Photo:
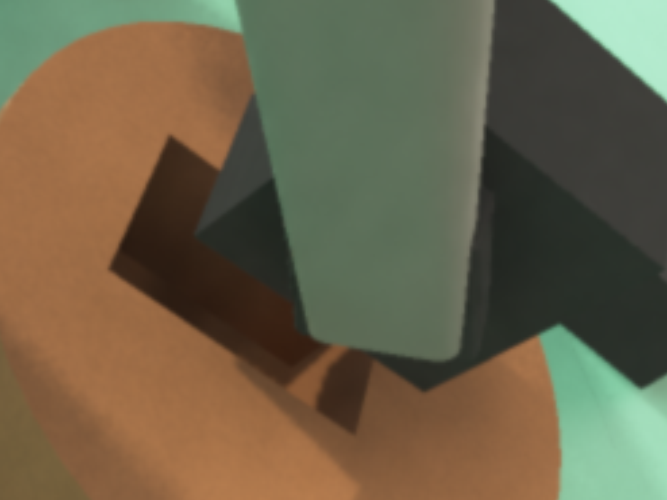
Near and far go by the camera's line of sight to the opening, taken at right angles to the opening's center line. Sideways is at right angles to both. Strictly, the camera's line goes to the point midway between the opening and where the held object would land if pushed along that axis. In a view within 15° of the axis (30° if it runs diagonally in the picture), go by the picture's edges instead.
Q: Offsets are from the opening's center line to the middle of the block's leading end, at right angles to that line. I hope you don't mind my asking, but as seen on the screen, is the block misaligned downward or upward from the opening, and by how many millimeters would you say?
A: Downward, 1.9 mm
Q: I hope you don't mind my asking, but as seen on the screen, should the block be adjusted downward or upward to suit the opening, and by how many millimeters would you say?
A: Upward, 1.9 mm
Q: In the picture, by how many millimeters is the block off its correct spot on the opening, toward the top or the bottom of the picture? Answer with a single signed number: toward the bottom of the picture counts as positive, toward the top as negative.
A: +1.9 mm
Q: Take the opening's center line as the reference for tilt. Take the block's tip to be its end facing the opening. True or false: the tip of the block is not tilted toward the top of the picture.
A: False
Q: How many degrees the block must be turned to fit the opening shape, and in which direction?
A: 2° clockwise
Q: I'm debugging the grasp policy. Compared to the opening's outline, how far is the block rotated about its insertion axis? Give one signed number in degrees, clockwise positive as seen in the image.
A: -2°
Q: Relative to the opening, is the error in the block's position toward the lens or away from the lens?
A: Away from the lens
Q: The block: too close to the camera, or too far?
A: Too far
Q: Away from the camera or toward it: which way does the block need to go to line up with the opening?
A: toward
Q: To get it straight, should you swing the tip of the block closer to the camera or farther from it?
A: closer
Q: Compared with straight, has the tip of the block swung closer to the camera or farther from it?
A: farther
